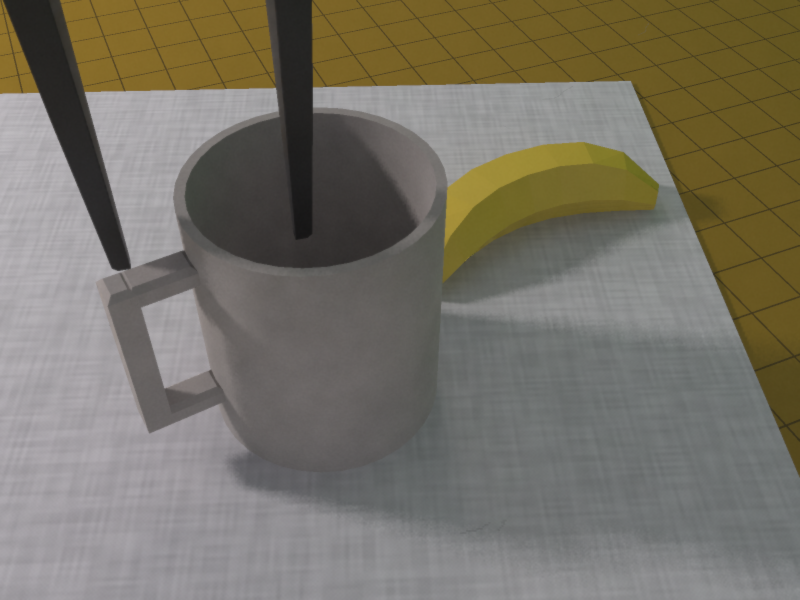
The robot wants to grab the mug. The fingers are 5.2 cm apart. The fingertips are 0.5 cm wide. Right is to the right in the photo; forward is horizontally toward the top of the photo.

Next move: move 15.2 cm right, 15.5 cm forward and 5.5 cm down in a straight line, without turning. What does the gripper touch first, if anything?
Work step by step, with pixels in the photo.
Path of the gripper's tip: [213, 249] to [589, 121]
Height above the table: 7.7 cm to 2.2 cm
After 2.1 cm, a finger hits the mug at [174, 196].
Answer: The mug
